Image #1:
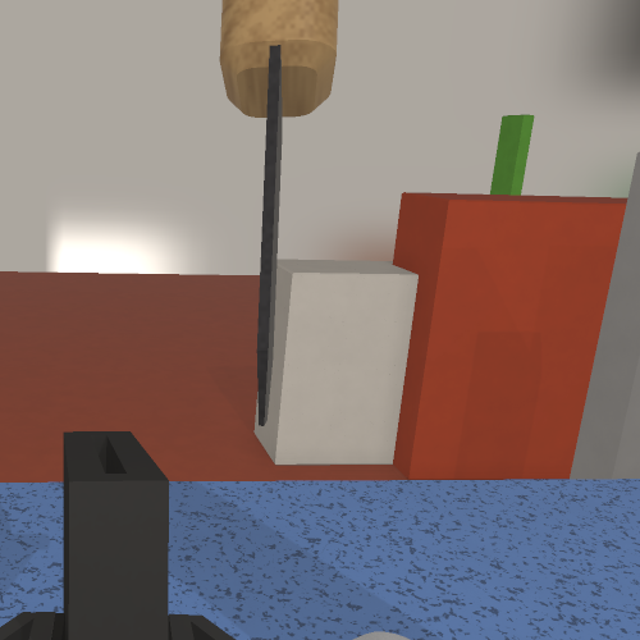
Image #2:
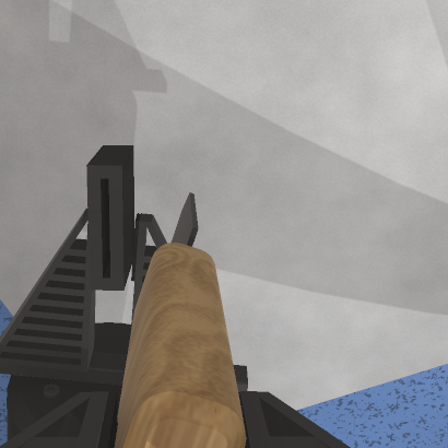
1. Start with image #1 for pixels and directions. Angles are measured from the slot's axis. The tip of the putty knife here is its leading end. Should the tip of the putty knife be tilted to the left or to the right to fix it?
The tip should be tilted to the right.

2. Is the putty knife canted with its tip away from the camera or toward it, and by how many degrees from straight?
Tip toward the camera, 4°

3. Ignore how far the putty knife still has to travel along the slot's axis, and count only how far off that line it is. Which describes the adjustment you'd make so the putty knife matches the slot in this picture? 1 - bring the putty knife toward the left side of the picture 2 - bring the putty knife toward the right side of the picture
1

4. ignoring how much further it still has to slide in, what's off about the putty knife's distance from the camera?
it's too far

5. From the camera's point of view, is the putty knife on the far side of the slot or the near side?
The far side
